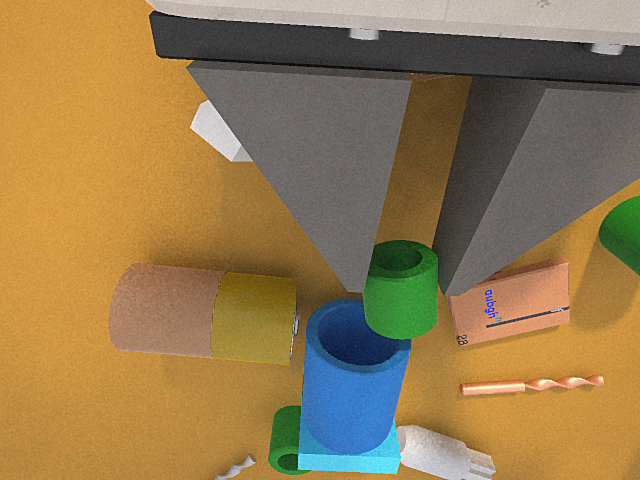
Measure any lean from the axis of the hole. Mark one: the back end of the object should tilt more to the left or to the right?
right
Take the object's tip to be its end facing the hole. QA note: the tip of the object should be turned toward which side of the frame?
Left
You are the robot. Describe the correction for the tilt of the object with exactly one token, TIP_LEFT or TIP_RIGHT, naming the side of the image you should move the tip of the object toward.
TIP_LEFT
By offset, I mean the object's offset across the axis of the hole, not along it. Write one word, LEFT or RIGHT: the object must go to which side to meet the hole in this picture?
LEFT
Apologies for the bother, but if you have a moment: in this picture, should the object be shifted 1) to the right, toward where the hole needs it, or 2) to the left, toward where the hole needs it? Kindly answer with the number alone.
2
